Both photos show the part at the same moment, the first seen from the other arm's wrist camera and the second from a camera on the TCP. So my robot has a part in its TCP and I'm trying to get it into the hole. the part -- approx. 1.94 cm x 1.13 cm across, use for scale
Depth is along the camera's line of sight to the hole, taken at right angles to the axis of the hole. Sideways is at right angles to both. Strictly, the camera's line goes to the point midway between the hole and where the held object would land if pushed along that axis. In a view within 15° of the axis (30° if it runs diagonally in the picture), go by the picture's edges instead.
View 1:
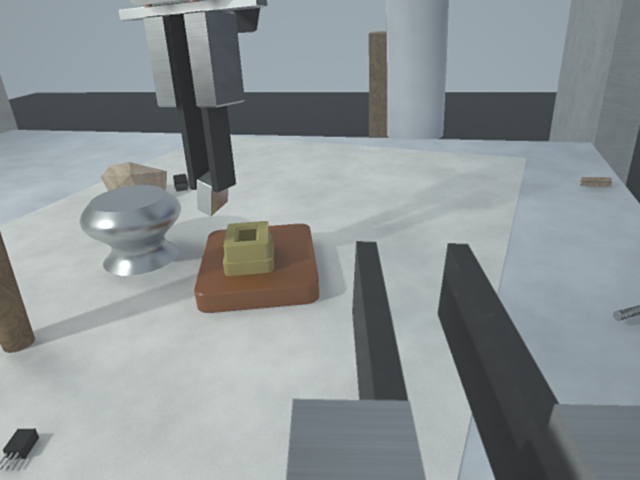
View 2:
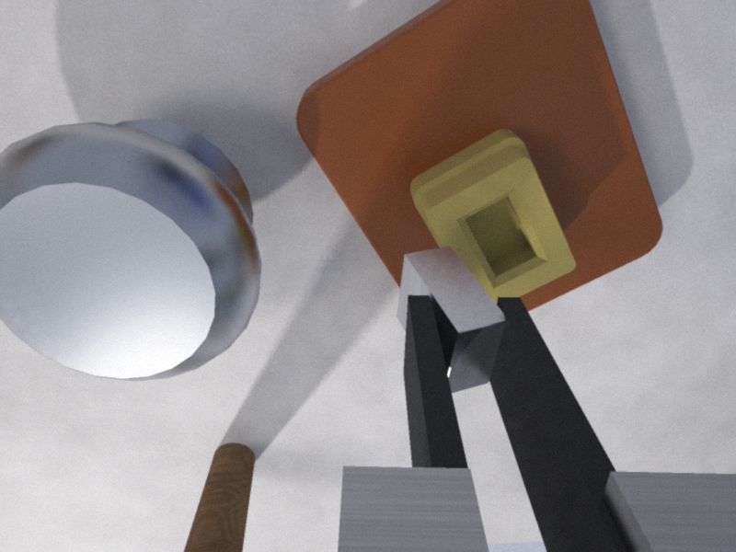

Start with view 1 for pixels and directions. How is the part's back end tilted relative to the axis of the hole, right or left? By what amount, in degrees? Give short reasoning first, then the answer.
Leading end at [212, 205]
10 mm back along its center line: [213, 194]
If it were straight, that would be at [210, 192]
The difference has a component of 2.0 px right
At about 1.51 px/mm, that's 2.0 / 1.51 = 1.3 mm
Its back end leans asin(1.3 / 10) = 7° that way, so its leading end points left
Final answer: Right, 7°
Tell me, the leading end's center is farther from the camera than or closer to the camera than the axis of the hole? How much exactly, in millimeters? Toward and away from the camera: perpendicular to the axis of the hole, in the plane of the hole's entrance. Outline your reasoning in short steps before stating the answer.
View 1: leading end at [212, 205], hole at [246, 233]
View 2: leading end at [421, 282], hole at [503, 241]
Let g be the gap along the axis, d the offset away from view 1's camera, and s the offset to the right in view 1
s ≈ -20.2 mm
In view 1 it looks 21.6 mm out along the axis: 0.91 g + 0.42 d + 0.01 s = 21.6
In view 2 it looks -1.4 mm out along the axis: 0.5 g - 0.86 d - 0.06 s = -1.4
Solving: g = 17.8 mm, d = 13.4 mm
Final answer: Farther, 13.4 mm
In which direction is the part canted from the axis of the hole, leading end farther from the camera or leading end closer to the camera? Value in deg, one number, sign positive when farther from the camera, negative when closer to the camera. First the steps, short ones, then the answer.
Leading end at [212, 205]
10 mm back along its center line: [213, 194]
If it were straight, that would be at [210, 192]
The difference has a component of 1.8 px closer to the camera
At about 0.51 px/mm, that's 1.8 / 0.51 = 3.5 mm
Its back end leans asin(3.5 / 10) = 20° that way, so its leading end points farther from the camera
Final answer: 20
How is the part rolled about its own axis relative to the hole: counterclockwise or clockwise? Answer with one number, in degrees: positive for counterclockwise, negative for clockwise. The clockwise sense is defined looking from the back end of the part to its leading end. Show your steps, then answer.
Across its leading end, its midline runs from [206, 202] to [219, 209]
Matched to the hole, that would run from [204, 205] to [221, 206]
So it's rolled about 32° clockwise
Final answer: -32
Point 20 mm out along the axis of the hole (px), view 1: [243, 206]
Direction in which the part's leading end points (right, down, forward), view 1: [-0.16, 0.71, 0.69]
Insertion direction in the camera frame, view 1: [0.05, 0.90, 0.44]
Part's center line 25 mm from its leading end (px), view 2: [472, 356]
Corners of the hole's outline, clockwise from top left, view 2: [466, 222], [510, 198], [539, 259], [497, 280]
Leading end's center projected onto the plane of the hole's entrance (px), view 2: [413, 249]
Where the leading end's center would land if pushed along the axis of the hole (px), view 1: [216, 229]
